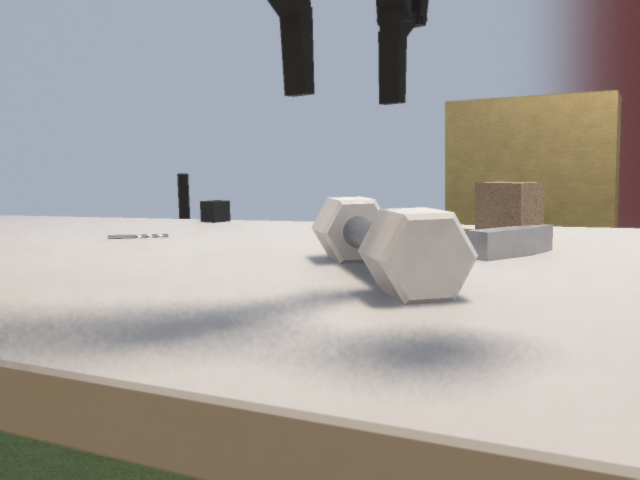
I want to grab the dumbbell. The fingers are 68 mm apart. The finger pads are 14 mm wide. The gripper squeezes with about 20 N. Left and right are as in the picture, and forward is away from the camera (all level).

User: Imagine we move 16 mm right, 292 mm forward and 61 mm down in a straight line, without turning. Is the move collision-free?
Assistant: Yes
